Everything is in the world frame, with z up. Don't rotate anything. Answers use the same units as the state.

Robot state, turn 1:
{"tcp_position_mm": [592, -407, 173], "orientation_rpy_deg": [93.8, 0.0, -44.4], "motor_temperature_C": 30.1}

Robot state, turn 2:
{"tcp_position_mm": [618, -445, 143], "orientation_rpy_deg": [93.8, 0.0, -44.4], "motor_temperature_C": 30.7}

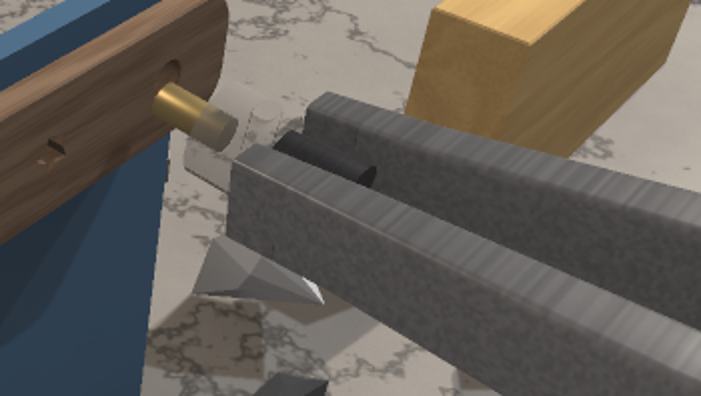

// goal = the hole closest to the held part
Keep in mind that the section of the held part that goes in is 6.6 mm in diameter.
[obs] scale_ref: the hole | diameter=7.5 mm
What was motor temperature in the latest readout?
30.7 C
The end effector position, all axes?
[618, -445, 143]
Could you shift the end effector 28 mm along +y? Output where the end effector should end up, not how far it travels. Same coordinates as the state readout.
[618, -417, 143]
